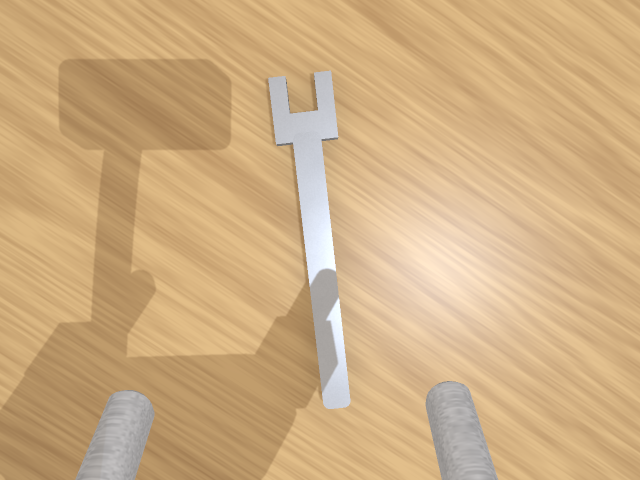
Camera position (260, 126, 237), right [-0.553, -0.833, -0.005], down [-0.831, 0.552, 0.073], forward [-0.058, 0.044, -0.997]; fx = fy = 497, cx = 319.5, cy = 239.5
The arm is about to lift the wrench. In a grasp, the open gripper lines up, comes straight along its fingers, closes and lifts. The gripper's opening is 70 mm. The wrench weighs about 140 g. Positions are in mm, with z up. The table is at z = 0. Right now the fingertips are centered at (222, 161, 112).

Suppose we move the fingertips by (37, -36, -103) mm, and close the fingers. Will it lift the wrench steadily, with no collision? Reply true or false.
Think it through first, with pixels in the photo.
Open fingertips: (249, 204) and (401, 200)
Their height above the table: 9 mm
Way in: clear.
The fingers overlap it by 3 mm from their tips.
They meet a corner or a slope.
That's too steep for friction to hold.
Answer: false

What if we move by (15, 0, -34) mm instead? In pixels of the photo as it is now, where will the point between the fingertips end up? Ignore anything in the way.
(271, 321)

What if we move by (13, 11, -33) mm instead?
(245, 343)

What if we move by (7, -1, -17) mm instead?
(282, 356)

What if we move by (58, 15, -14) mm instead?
(132, 239)

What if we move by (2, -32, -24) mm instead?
(377, 305)

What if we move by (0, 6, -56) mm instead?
(285, 348)

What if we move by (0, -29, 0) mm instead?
(382, 339)

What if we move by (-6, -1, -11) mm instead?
(305, 399)
